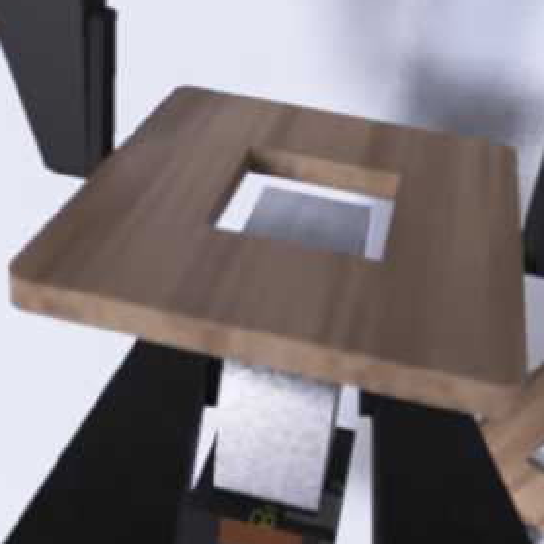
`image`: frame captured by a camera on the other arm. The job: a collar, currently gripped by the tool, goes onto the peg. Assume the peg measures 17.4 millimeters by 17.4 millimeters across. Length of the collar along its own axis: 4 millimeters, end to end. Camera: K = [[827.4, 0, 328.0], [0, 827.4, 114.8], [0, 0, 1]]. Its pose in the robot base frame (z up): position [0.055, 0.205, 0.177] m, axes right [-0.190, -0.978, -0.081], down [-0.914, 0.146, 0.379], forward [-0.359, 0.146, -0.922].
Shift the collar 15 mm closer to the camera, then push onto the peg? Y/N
No. That move goes the wrong way. Shift the collar 15 mm farther from the camera. Then push it straight on.
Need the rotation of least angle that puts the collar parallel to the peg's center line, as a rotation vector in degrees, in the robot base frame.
[0, 0, 0]
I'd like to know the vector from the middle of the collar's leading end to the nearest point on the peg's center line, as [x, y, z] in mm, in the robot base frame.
[0.6, 0.3, -15.5]
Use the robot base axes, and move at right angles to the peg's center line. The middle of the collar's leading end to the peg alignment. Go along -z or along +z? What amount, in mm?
15 mm -z
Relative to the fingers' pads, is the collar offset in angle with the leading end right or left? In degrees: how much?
1° right
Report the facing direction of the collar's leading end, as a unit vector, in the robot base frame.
[-0.95, 0.31, -0.04]
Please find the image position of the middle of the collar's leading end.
(305, 226)
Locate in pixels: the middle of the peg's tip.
(306, 223)
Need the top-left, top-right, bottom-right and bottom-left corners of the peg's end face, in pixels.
(265, 185), (372, 206), (355, 268), (234, 243)
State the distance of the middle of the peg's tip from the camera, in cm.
12.4 cm
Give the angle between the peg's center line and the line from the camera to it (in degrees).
58
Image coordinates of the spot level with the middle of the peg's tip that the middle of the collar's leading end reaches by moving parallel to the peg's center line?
(297, 286)
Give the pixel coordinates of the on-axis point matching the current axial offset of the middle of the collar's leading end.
(313, 168)
